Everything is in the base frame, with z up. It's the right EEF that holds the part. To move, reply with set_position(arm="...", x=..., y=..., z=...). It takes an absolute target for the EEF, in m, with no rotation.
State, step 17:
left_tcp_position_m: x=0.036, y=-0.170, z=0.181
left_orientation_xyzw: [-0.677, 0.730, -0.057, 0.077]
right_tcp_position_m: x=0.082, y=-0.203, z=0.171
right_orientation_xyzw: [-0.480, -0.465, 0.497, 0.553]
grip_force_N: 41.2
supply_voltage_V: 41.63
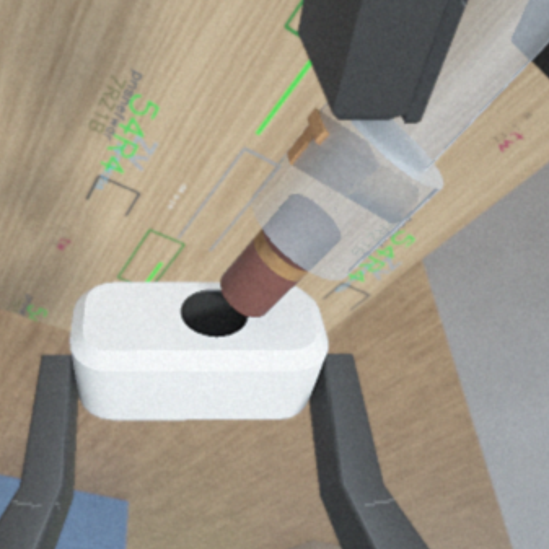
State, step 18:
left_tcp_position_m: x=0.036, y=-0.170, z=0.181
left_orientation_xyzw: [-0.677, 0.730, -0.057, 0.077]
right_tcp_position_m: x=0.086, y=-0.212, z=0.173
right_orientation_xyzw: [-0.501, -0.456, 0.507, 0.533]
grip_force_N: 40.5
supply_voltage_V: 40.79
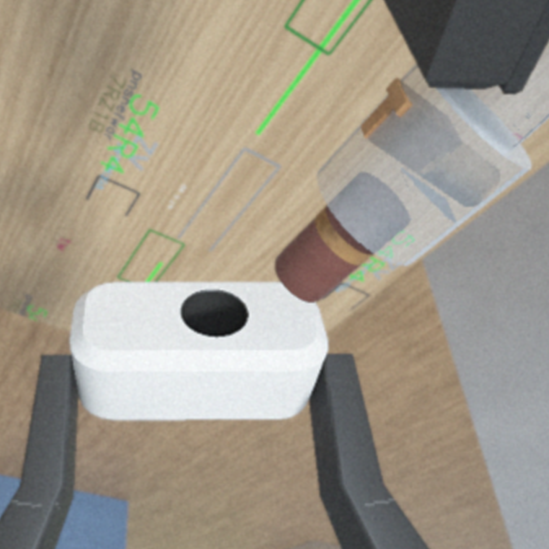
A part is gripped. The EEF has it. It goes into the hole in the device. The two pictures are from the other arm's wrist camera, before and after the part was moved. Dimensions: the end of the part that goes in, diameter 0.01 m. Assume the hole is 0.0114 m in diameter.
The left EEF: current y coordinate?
-0.170 m
